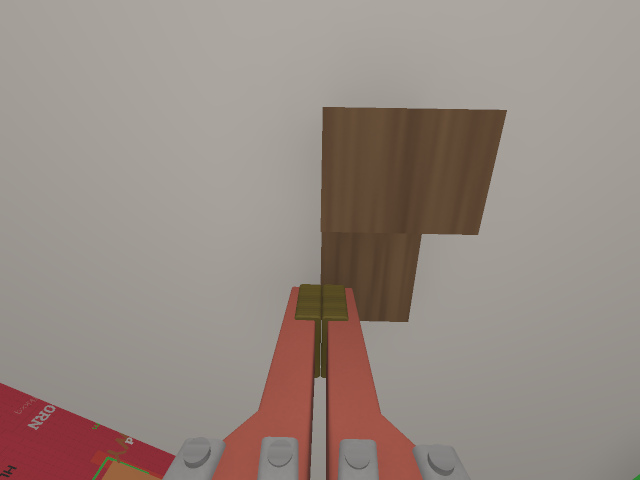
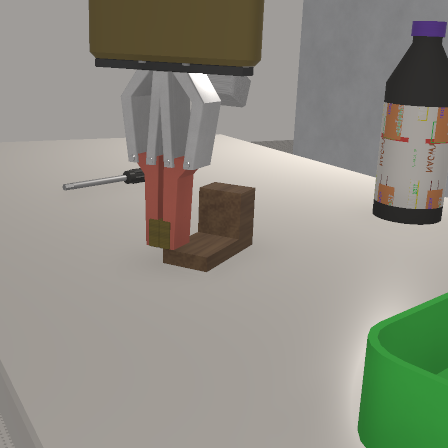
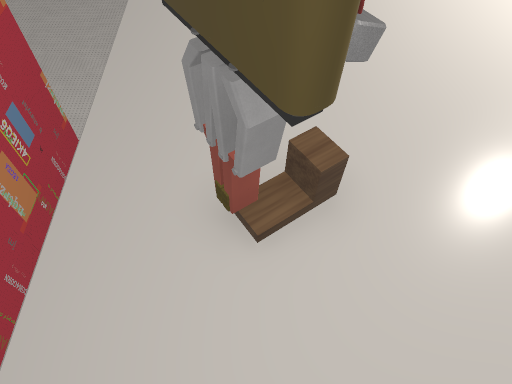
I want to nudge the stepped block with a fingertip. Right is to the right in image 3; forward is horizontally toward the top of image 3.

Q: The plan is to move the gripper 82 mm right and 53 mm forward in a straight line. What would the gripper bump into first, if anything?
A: The stepped block
